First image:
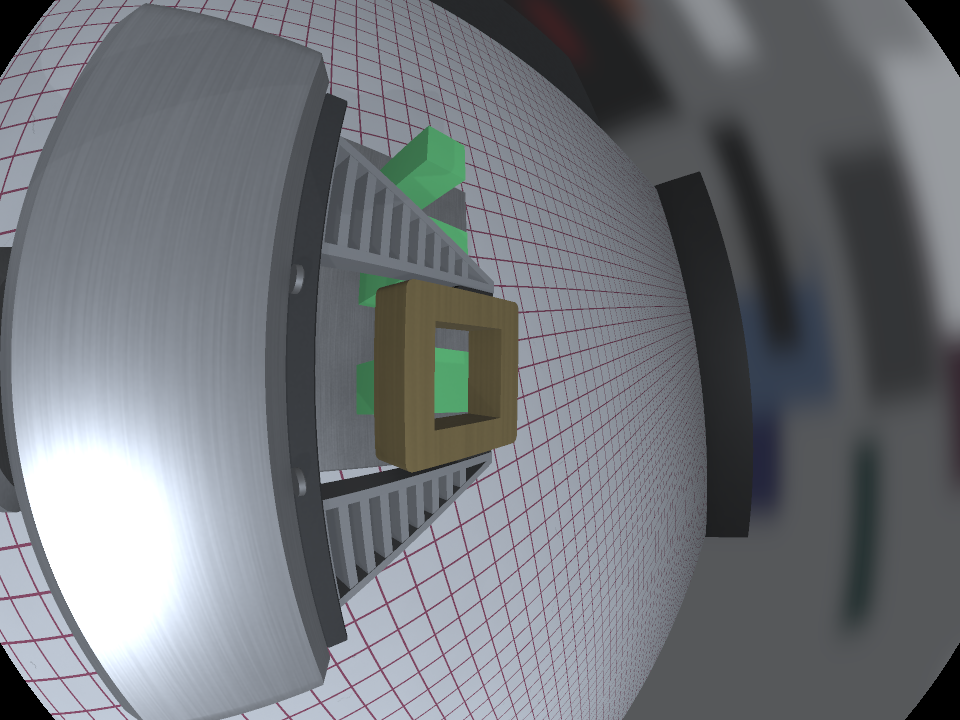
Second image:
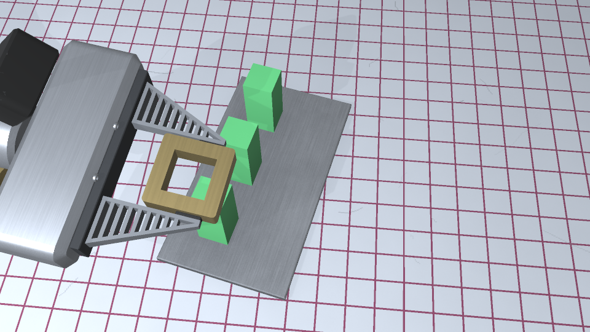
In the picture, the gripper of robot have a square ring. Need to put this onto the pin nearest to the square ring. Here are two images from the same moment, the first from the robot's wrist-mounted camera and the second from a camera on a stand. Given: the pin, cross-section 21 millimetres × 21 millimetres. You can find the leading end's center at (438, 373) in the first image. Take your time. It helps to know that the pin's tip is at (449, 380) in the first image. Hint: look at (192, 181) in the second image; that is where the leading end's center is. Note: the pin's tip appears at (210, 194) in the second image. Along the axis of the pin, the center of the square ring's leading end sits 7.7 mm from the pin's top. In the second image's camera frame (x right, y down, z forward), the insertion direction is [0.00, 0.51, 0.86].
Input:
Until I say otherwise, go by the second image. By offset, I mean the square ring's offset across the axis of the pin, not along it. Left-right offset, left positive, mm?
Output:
8 mm
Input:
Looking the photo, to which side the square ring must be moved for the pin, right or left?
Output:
Right
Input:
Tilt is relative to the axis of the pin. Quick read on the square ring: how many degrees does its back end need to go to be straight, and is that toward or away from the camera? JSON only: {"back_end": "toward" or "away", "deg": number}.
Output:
{"back_end": "away", "deg": 9}
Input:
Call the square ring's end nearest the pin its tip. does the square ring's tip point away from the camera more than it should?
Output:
yes
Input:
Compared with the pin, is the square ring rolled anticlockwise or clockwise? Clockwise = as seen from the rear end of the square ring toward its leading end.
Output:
Anticlockwise
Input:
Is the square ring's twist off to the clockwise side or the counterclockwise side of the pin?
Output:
counterclockwise
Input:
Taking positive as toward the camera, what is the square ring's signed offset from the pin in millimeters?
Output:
-8 mm
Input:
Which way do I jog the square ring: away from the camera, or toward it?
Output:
toward
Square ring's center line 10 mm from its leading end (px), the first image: (463, 374)
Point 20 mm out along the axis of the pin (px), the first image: (495, 374)
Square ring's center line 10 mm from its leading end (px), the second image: (189, 176)
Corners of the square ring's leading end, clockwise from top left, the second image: (168, 141), (237, 157), (216, 224), (145, 207)
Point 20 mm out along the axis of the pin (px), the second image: (205, 178)
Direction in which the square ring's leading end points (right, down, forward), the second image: [-0.03, 0.37, 0.93]
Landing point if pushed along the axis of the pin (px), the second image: (194, 187)
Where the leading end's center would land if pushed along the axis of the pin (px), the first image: (422, 375)
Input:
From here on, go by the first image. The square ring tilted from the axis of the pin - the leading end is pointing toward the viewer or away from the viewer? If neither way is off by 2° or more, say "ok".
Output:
Toward
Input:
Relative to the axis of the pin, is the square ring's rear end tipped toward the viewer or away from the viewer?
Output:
Away
